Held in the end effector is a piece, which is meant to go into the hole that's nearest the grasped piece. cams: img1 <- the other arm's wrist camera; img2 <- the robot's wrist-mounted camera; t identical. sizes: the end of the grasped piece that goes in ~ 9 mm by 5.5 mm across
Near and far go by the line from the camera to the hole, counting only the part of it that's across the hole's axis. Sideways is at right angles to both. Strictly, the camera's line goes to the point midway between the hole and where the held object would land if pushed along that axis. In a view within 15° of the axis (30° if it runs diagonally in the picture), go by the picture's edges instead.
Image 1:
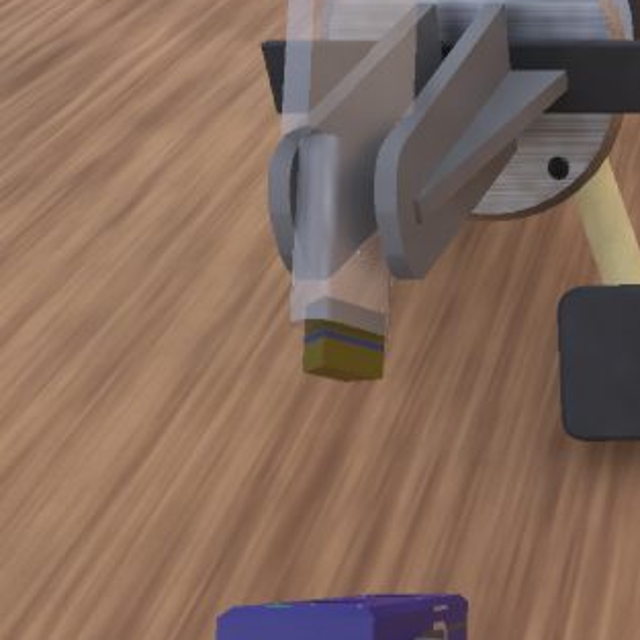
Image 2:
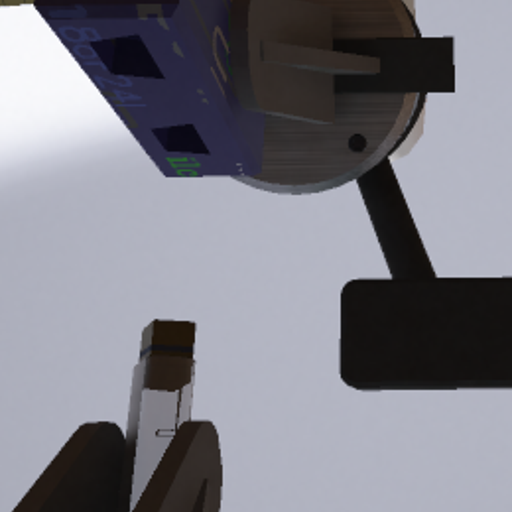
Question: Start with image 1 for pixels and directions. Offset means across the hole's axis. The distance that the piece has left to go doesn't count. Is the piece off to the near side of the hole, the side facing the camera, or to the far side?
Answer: near
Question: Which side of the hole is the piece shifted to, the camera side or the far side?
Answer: The camera side, 3 mm.
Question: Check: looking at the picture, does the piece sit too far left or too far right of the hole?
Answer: Too far left
